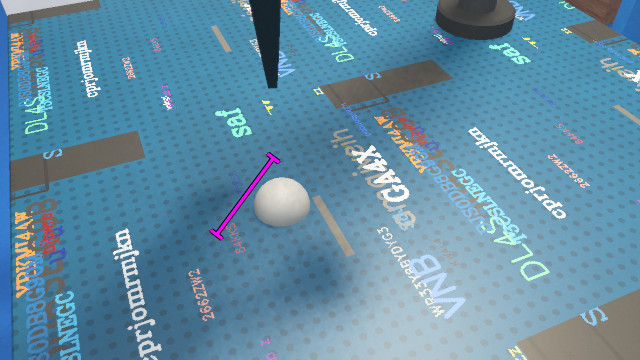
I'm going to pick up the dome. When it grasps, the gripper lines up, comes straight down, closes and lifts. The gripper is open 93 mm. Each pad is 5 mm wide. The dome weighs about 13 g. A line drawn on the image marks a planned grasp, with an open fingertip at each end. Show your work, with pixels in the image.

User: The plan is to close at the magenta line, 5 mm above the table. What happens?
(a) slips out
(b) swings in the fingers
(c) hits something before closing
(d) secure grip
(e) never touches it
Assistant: Open fingertips: (216, 234) and (273, 158)
Way in: clear.
Between the pads: nothing. They close 5 mm to the side of it.
Answer: e
